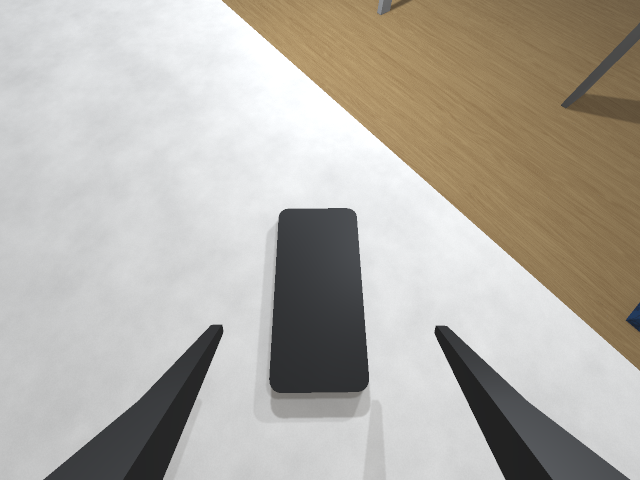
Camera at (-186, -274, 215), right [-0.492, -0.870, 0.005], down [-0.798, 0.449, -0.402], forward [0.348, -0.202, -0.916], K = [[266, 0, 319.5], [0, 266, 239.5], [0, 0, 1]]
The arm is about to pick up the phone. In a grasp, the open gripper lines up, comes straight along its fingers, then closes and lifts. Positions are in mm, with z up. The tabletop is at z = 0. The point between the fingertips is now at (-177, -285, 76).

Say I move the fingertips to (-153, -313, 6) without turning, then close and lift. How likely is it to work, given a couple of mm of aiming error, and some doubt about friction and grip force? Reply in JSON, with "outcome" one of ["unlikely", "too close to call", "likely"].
{"outcome": "too close to call"}
